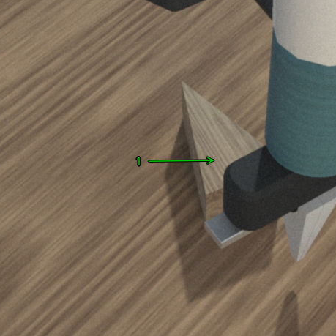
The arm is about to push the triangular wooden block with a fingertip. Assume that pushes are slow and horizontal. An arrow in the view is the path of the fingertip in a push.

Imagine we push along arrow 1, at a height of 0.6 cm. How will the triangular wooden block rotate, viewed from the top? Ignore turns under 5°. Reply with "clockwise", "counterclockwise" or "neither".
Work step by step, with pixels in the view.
The push goes from (149, 161) to (213, 160).
In the view, it goes mostly right.
The center of mass is at (223, 161). Projected to the push's height, it's at (222, 173).
The push's line passes above the center of mass.
Pushing right, above the center of mass, turns it clockwise.
Answer: clockwise
